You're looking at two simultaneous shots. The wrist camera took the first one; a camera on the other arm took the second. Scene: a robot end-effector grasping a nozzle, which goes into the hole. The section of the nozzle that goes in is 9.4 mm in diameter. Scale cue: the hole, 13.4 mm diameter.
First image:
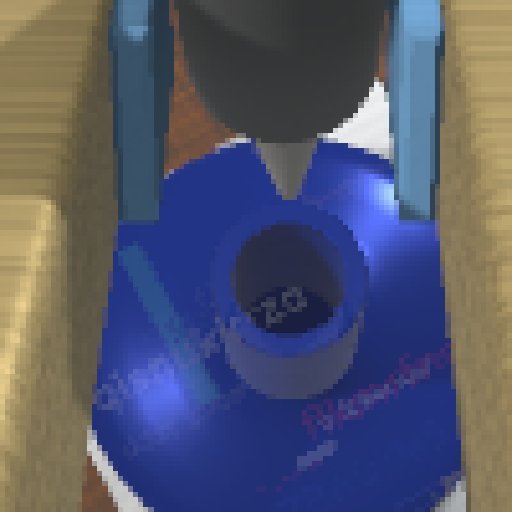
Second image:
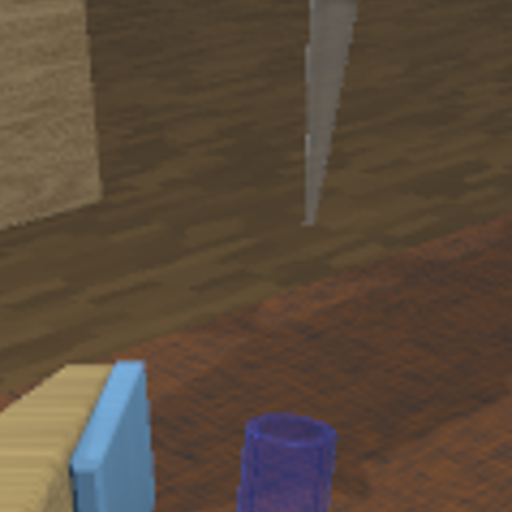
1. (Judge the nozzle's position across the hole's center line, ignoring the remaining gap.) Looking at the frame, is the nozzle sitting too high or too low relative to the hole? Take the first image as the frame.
Too high

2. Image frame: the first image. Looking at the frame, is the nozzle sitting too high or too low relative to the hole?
Too high

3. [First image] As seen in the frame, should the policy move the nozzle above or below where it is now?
Below
